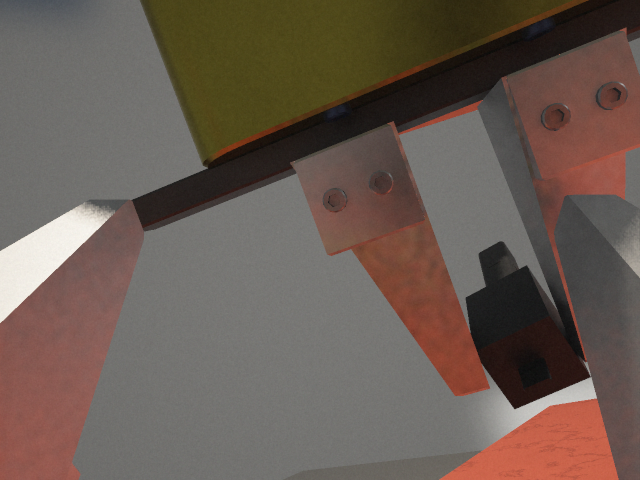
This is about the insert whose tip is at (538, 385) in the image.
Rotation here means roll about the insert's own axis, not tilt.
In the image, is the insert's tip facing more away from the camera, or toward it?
Toward

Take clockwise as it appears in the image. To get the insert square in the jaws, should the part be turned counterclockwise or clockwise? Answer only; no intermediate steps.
Clockwise

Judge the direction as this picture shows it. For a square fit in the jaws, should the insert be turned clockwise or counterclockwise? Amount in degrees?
Clockwise, 14.3°
